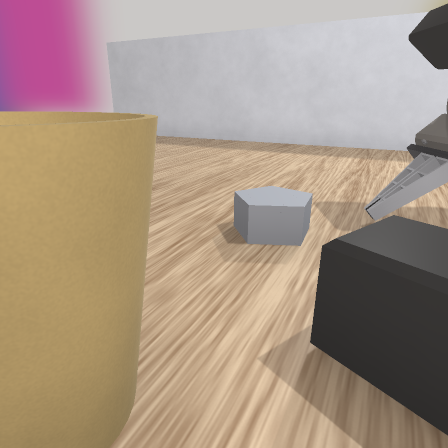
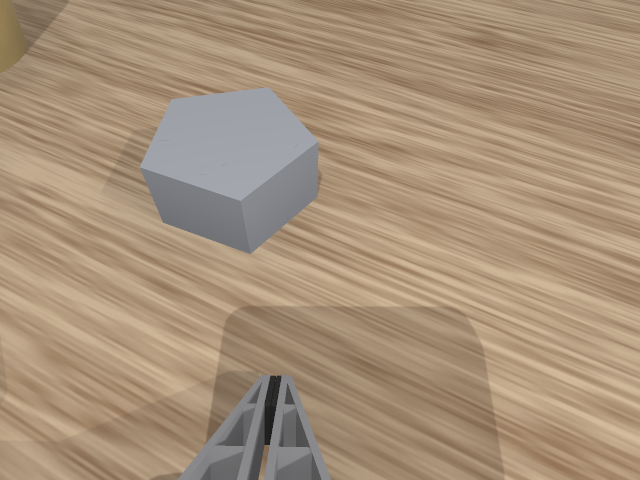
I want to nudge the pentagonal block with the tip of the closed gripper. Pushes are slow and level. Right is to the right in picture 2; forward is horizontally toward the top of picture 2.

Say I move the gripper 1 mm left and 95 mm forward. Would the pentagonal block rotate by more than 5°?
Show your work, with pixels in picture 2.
The push goes from [276, 393] to [287, 157].
In picture 2, it goes mostly up.
The center of mass is at [234, 165]. Projected to the push's height, it's at [236, 177].
The push's line passes right of the center of mass.
Pushing up, right of the center of mass, turns it counterclockwise.
Answer: Yes.

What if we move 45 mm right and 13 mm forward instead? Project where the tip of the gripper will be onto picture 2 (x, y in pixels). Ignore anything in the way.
[431, 349]
